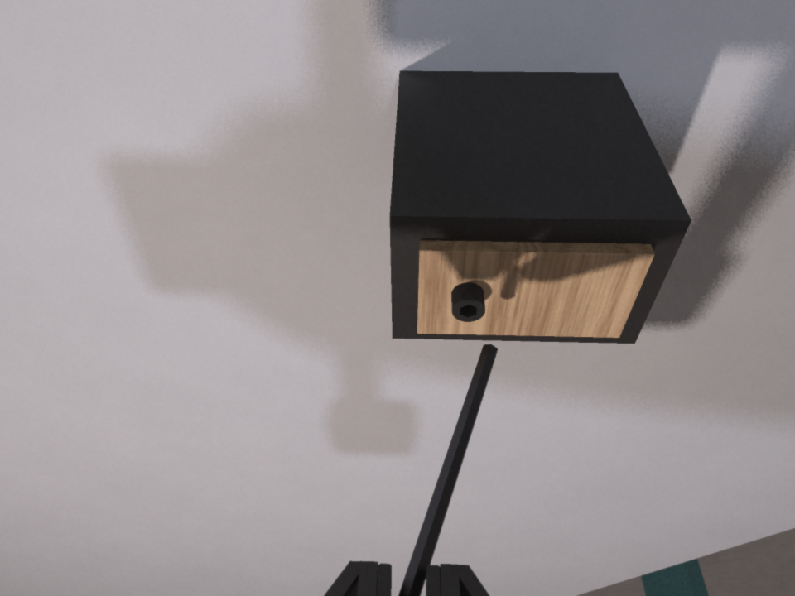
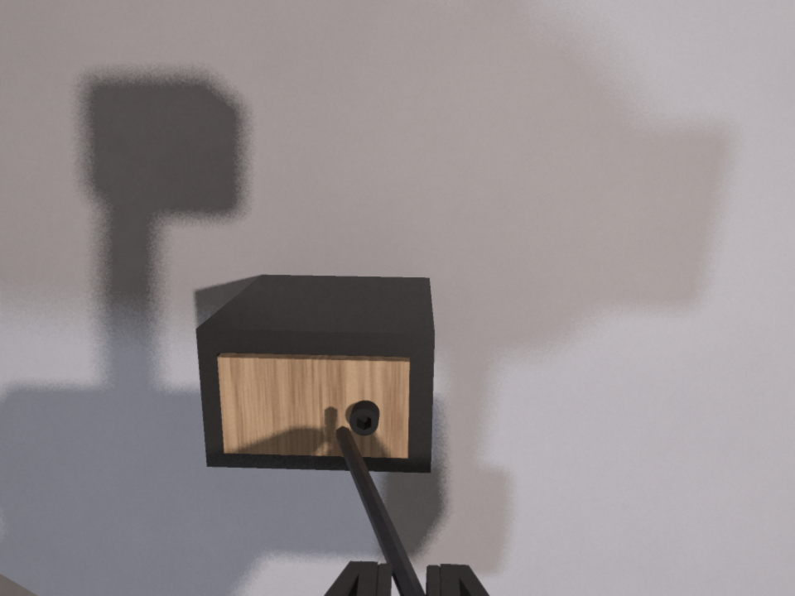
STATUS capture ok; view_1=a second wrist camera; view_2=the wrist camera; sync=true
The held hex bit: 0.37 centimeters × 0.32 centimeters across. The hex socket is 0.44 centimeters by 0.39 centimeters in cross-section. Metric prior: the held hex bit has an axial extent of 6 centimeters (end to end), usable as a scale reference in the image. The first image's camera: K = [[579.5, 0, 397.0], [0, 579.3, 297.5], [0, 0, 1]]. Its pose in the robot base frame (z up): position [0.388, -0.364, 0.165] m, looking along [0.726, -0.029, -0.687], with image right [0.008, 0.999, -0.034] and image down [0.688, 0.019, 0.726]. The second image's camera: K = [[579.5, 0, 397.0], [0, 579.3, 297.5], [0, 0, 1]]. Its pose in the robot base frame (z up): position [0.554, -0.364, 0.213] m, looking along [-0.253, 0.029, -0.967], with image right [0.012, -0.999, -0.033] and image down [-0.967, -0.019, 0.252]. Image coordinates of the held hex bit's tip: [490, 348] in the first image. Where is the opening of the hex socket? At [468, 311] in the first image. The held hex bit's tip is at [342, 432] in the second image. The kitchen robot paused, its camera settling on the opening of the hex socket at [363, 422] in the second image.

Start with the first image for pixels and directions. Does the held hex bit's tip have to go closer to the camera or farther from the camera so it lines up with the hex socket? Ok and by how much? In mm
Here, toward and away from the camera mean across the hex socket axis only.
2.5 mm closer
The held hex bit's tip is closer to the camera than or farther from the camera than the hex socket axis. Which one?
farther
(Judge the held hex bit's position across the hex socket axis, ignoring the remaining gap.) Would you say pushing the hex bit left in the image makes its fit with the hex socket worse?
No
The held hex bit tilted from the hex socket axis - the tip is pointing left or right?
right
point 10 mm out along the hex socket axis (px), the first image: [471, 345]
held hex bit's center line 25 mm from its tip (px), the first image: [458, 446]
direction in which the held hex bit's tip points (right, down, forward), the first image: [0.35, -0.69, 0.63]
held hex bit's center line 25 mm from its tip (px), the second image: [366, 488]
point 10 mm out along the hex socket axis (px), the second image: [360, 441]
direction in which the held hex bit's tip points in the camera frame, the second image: [-0.28, -0.23, 0.93]
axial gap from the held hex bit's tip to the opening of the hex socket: 9.1 mm
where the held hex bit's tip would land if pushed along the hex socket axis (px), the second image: [346, 415]
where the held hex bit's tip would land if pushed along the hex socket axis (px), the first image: [487, 317]
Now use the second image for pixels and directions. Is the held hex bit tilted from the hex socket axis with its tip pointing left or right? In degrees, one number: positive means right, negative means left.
-18
